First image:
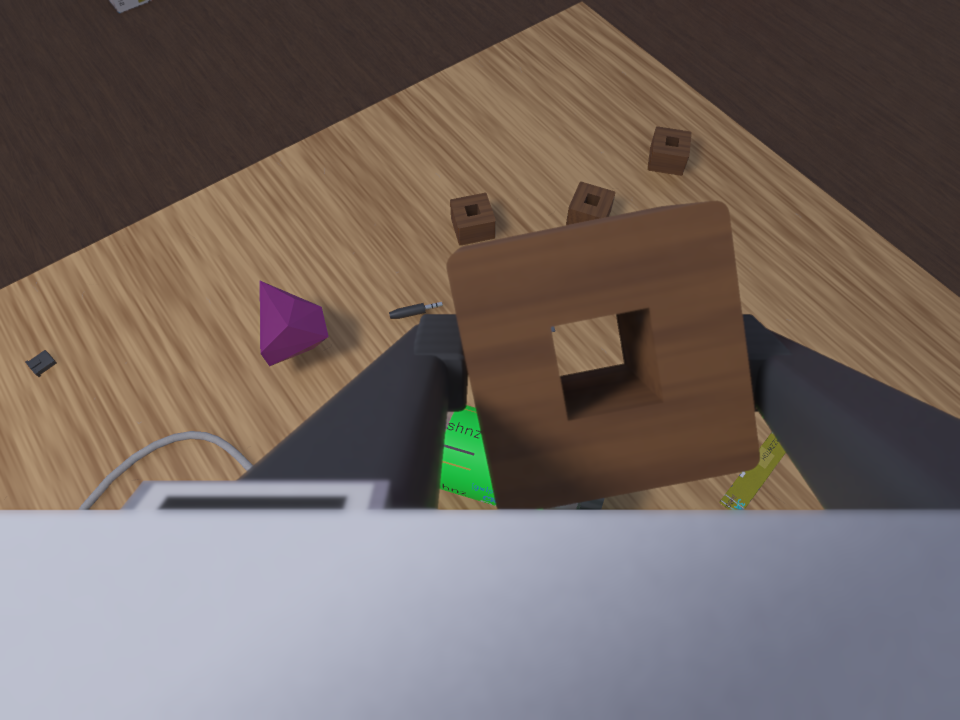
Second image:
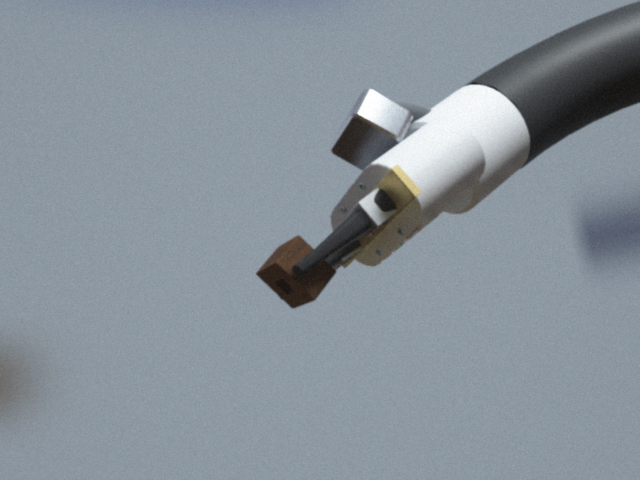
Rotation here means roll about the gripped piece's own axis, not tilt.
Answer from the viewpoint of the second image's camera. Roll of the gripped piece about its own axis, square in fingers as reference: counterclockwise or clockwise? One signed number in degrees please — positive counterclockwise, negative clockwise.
-11
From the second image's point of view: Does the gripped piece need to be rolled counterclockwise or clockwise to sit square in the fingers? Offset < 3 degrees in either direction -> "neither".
counterclockwise
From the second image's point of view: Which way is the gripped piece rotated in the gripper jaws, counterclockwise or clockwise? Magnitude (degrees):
11 degrees clockwise
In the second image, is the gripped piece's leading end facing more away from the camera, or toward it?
toward
